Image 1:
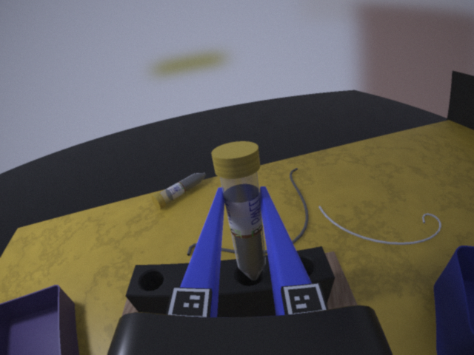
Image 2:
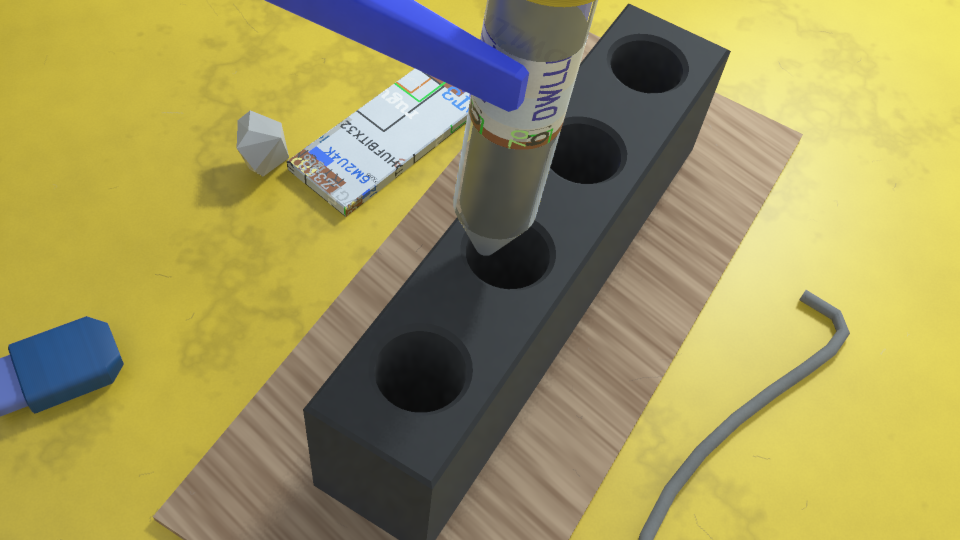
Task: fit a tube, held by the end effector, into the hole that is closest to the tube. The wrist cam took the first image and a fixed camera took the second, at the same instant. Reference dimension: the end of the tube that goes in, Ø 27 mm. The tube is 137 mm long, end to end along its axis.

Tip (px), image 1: (254, 277)
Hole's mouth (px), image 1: (249, 273)
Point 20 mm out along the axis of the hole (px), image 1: (247, 261)
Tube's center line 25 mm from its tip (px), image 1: (251, 261)
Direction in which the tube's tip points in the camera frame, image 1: [0.14, 0.88, 0.45]
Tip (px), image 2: (485, 247)
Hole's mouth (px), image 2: (508, 250)
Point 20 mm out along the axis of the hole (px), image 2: (514, 215)
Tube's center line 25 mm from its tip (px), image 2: (495, 203)
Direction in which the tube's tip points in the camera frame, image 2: [-0.12, 0.54, 0.83]
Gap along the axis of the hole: 1.0 mm
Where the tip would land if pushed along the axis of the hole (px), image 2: (485, 249)
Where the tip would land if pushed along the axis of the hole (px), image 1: (254, 278)
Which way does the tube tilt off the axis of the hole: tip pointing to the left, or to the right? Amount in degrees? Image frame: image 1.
1 degree right
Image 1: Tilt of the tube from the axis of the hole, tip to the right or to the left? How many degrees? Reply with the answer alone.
1 degree right
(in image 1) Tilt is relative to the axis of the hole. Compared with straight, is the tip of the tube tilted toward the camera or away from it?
The tip is tilted 2° toward the camera.
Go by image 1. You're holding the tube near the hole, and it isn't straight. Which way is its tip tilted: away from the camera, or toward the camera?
toward
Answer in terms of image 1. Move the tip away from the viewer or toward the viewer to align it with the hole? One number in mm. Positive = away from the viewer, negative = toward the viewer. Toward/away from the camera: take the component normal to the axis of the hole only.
6.9
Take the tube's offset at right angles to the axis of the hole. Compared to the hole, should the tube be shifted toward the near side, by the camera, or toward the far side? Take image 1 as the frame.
Toward the far side, 6.9 mm.
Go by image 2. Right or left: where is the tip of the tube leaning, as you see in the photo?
left
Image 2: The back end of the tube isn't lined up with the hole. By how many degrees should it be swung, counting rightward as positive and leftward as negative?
-2°
